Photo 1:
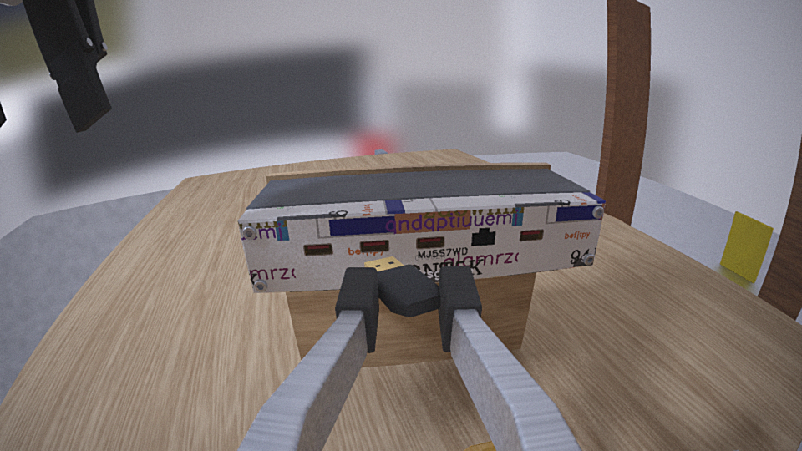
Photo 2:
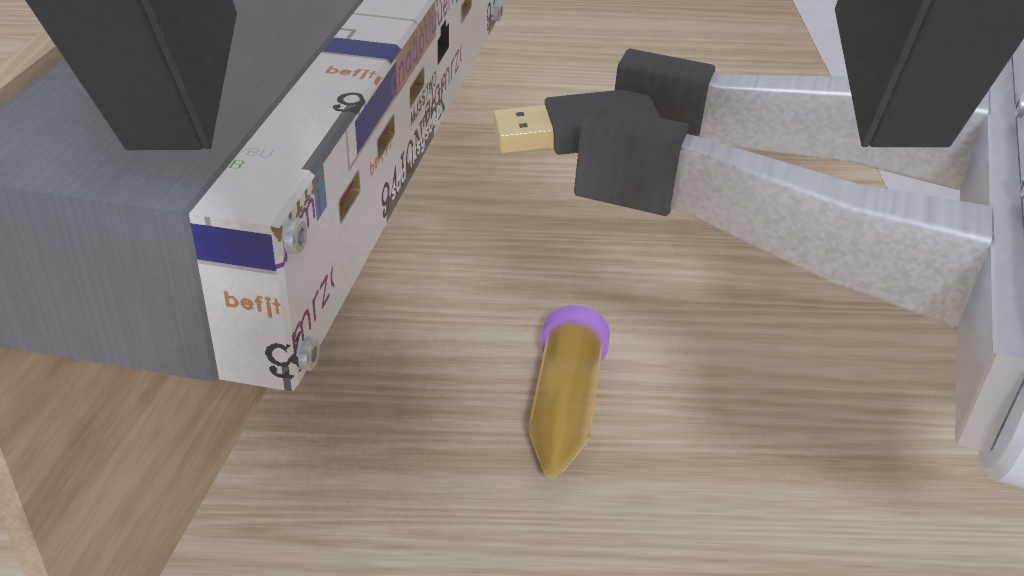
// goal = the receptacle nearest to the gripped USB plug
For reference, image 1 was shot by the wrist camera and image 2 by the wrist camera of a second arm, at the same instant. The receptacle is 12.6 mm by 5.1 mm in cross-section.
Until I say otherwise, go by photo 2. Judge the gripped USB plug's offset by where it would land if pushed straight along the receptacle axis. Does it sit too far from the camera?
No.
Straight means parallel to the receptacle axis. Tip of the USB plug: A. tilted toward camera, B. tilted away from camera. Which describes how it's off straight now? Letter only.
A
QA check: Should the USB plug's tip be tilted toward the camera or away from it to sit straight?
The tip should be tilted 15° away from the camera.
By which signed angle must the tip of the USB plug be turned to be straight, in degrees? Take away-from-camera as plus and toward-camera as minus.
+15°
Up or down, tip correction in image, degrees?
Up 13°
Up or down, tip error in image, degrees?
Down 13°
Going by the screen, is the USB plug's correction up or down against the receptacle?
The correction is down on the screen.
